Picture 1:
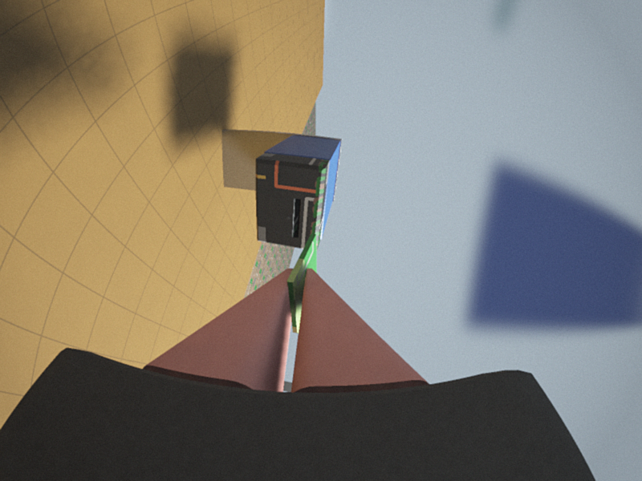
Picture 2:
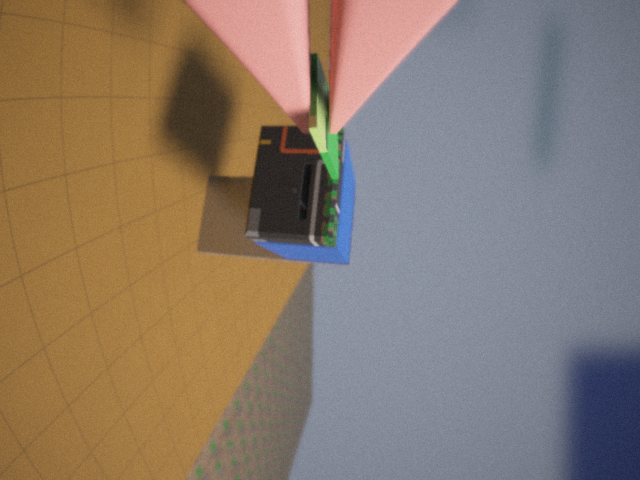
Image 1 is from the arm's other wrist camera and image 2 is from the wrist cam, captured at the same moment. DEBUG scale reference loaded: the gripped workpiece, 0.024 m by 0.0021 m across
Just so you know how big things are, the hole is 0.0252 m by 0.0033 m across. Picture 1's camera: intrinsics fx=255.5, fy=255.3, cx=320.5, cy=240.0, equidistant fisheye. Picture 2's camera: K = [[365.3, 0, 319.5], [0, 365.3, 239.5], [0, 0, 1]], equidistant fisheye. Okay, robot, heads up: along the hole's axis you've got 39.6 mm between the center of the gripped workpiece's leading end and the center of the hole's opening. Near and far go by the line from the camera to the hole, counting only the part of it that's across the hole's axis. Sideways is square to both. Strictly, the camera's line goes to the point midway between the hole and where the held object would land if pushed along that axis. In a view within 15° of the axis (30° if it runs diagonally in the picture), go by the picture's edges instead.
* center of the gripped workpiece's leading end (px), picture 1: (314, 258)
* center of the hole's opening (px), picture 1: (296, 219)
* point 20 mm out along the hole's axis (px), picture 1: (287, 236)
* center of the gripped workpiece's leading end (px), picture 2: (334, 145)
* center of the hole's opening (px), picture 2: (305, 190)
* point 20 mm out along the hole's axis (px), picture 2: (295, 175)
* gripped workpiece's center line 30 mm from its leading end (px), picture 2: (315, 92)
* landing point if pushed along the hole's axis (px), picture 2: (345, 183)
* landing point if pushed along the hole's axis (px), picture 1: (326, 217)
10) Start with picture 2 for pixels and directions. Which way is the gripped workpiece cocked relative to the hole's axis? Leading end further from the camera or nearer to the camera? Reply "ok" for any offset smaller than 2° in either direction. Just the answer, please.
nearer
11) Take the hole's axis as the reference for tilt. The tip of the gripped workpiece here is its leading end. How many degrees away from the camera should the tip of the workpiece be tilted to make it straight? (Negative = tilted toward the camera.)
4°
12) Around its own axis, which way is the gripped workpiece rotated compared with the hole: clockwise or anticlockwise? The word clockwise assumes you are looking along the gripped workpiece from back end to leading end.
anticlockwise
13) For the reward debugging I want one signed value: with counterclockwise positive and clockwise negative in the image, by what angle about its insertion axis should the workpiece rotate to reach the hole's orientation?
-7°
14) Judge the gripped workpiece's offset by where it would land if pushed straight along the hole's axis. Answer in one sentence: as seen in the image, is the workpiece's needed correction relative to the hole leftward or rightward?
Its needed correction is leftward.
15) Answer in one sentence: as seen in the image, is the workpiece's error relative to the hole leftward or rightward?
Its error is rightward.
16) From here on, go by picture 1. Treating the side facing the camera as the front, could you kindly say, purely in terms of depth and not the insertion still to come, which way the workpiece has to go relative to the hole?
Toward the back
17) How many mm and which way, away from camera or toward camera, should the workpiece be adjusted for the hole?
9 mm away from the camera.
